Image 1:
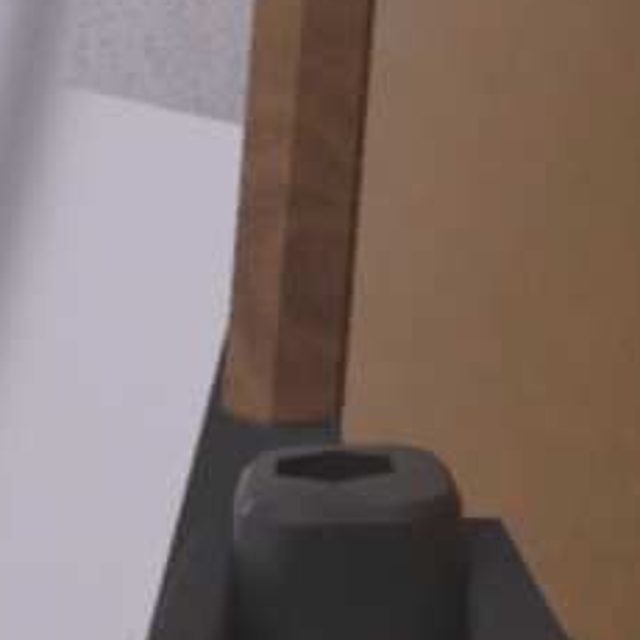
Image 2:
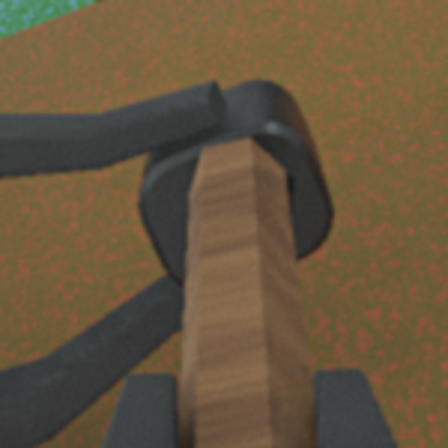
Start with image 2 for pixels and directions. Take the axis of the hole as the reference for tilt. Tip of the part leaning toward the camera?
Yes
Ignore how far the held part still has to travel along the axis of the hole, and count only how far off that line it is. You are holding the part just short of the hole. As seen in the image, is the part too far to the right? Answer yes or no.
No
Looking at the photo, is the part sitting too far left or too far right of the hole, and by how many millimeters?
Too far left, 1.9 mm
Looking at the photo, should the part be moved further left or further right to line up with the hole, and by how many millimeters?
Further right, 1.9 mm
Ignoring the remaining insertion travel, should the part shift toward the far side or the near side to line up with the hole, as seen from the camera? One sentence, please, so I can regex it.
It should shift toward the far side.
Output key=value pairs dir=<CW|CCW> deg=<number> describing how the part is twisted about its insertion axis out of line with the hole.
dir=CW deg=9.4
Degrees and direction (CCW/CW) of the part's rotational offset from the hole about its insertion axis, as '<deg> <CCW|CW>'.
9.4 CW
